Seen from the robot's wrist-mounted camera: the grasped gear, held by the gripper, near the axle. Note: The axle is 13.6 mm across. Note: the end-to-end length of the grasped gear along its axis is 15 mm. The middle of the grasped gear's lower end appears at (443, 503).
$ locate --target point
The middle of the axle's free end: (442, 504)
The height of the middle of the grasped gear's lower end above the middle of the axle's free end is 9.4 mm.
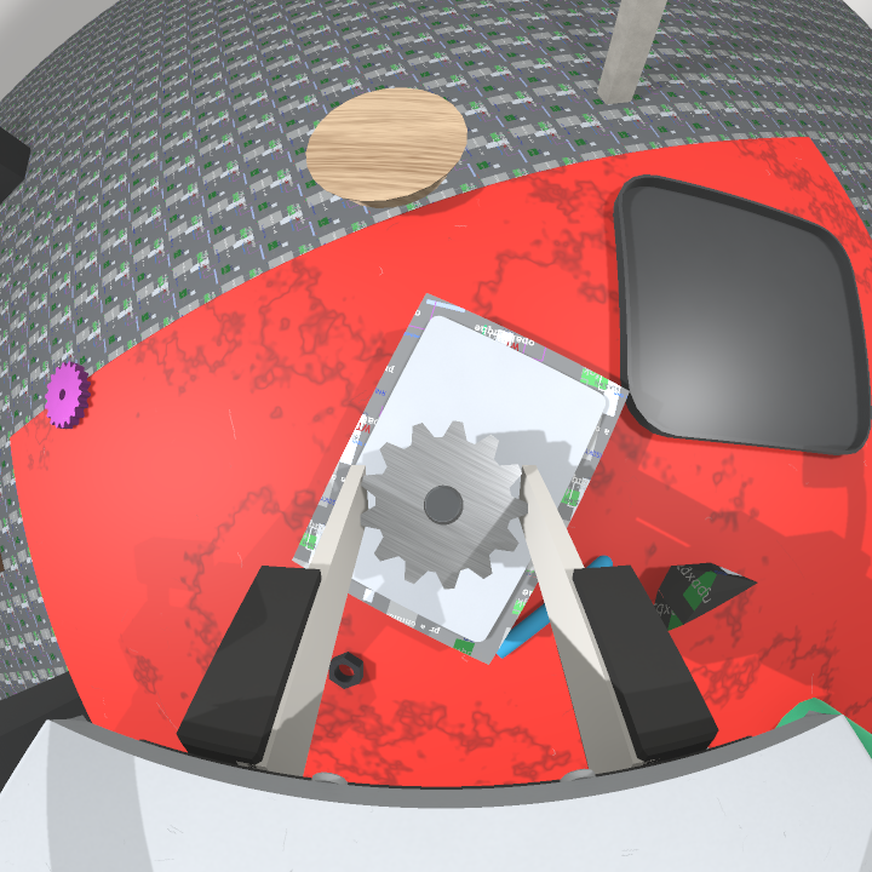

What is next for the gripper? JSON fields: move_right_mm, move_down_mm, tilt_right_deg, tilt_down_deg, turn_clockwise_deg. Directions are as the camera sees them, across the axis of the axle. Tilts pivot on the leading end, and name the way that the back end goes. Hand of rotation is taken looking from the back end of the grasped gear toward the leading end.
{"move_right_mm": -0.9, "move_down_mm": 1.0, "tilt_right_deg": -5, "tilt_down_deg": 3, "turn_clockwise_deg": 0}
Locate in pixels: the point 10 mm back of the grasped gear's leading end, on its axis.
(443, 504)
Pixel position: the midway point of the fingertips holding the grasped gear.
(443, 490)
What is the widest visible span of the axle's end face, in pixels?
33
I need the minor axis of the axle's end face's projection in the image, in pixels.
33
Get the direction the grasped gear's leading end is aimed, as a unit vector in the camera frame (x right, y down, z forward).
[0.03, 0.10, 0.99]
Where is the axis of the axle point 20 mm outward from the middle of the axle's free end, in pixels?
(438, 508)
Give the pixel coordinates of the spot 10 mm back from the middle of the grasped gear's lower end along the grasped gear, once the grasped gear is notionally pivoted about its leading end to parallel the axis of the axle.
(441, 505)
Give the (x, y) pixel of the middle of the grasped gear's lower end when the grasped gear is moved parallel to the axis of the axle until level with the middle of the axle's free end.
(444, 502)
